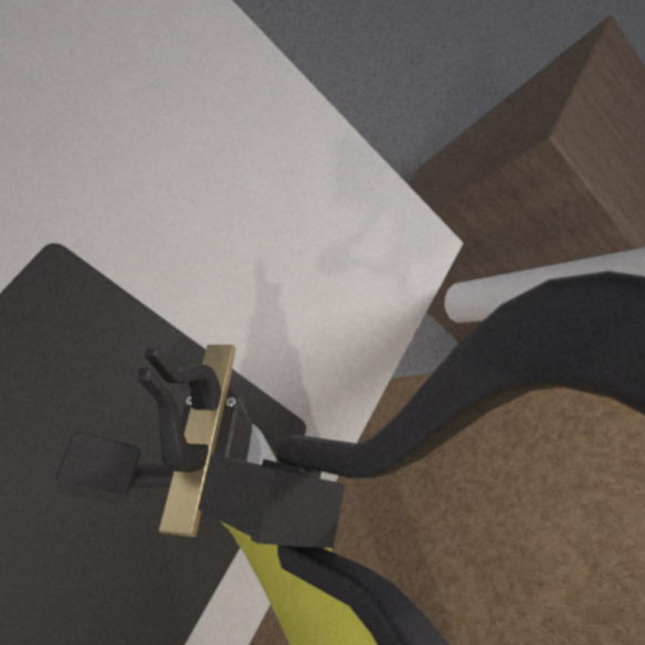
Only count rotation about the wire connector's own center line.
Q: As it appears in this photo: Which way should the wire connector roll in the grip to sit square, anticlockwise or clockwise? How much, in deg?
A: 16° anticlockwise
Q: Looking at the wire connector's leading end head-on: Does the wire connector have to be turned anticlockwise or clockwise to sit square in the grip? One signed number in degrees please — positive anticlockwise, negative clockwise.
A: -16
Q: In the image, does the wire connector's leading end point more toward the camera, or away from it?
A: away
